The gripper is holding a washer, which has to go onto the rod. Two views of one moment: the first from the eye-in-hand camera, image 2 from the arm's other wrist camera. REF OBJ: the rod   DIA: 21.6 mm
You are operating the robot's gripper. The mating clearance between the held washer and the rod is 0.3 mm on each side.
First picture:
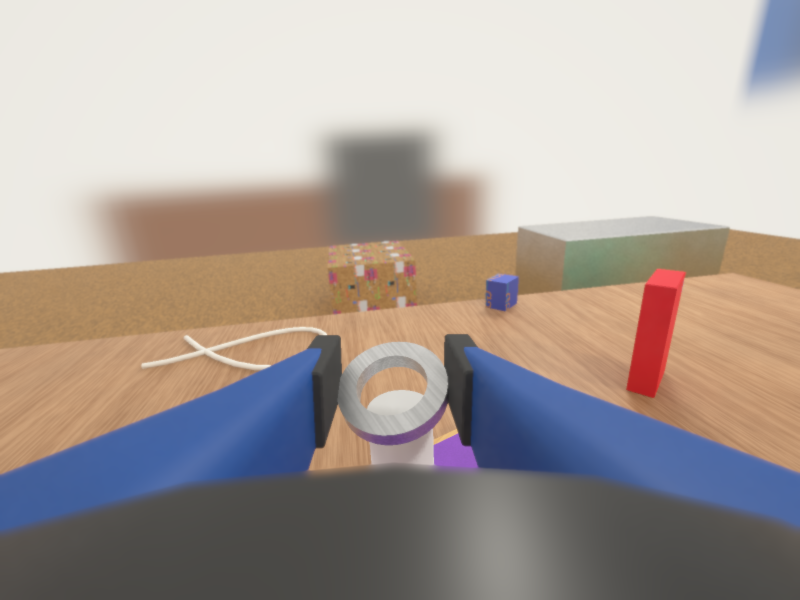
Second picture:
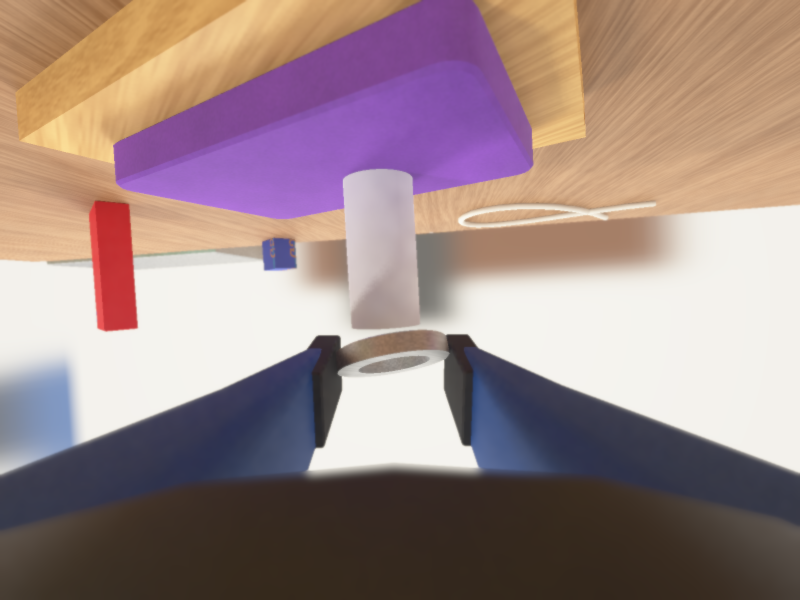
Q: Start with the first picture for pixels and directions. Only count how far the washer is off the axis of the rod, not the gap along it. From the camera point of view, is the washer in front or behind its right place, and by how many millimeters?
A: In front, 1.4 mm
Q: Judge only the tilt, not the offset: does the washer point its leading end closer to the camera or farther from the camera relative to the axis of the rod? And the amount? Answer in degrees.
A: 21° farther
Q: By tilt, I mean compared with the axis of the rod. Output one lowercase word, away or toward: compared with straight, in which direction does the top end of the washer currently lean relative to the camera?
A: toward
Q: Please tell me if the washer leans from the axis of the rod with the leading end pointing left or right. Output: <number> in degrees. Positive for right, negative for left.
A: +7
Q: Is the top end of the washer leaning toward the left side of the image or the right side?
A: Left side
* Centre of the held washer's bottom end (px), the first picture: (394, 394)
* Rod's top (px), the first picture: (399, 408)
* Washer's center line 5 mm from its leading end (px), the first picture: (392, 385)
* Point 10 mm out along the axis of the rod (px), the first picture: (398, 382)
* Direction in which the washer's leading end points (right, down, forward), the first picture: [0.15, 0.75, 0.64]
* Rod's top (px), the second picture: (386, 325)
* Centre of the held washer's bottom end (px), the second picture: (391, 346)
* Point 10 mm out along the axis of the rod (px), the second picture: (387, 357)
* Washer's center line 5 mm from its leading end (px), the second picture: (393, 362)
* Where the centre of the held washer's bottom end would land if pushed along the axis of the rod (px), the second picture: (390, 325)
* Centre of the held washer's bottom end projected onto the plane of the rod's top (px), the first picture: (395, 411)
